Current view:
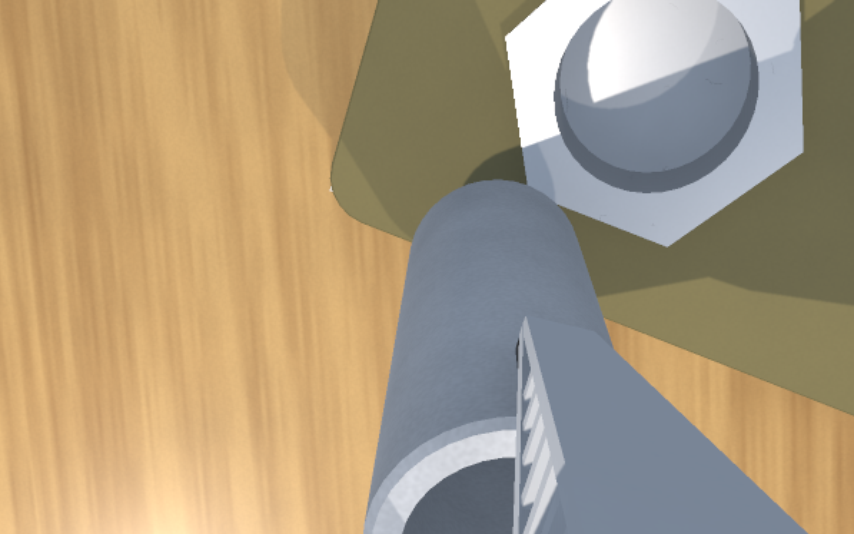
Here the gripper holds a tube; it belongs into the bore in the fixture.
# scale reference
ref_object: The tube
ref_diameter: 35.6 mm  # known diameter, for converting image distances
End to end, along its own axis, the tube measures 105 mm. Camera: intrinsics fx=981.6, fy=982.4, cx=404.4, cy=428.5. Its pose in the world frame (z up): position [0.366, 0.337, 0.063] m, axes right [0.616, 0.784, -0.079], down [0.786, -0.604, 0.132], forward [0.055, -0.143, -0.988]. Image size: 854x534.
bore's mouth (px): [653, 94]
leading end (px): [493, 265]
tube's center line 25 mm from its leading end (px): [497, 307]
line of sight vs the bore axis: 10°
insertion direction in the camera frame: [0.21, -0.47, 0.86]

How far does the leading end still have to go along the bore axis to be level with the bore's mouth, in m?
Can't tell exactly from nearly end-on: roughly 0.0000 to 0.0180 m. A look from the side would settle it.
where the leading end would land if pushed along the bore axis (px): [502, 243]

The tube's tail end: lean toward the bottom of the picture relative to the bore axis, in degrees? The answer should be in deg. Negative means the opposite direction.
-1

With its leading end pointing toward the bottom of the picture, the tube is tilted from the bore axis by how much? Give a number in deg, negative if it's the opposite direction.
+1

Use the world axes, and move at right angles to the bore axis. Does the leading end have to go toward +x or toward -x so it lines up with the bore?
-x

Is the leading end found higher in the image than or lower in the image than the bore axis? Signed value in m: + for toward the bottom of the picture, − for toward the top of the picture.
+0.0329

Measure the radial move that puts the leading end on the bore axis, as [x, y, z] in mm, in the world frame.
[-4.2, 40.8, 15.2]

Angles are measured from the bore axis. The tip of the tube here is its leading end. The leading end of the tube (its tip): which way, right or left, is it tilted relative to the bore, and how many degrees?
Left, 9°

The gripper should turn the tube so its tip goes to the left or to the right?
So the tip goes to the right.

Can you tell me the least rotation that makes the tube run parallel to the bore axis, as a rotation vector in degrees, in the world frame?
[7, -5, -3]
